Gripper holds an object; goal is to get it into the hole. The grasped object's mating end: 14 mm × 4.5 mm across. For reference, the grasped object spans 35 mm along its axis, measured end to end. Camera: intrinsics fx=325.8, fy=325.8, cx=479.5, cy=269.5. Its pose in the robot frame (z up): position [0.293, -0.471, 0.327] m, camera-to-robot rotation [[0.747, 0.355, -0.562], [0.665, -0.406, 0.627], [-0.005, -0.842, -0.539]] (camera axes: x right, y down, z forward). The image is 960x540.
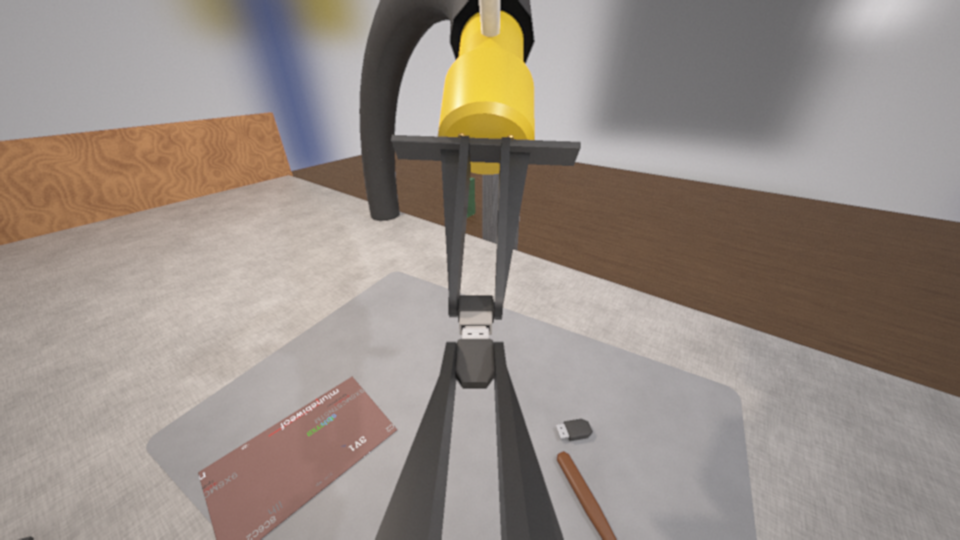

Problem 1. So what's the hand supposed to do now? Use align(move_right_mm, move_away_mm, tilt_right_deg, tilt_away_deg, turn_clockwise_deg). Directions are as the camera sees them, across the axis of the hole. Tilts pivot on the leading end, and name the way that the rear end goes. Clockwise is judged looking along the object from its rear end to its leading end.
align(0.0, 0.0, 0, 0, 0)

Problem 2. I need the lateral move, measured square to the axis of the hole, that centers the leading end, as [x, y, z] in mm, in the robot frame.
[0.0, 0.0, 0.0]

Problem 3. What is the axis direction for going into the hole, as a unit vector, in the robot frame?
[-0.66, 0.75, 0.03]

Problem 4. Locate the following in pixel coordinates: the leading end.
(475, 331)

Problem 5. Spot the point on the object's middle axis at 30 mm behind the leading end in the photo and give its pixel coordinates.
(474, 376)

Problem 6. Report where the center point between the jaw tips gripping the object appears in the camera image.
(475, 350)

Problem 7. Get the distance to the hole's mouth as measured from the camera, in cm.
18.4 cm

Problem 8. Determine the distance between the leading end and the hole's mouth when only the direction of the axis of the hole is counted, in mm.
1.4 mm

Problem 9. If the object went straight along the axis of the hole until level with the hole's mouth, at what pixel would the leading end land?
(475, 329)

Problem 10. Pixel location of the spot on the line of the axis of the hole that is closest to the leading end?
(475, 331)
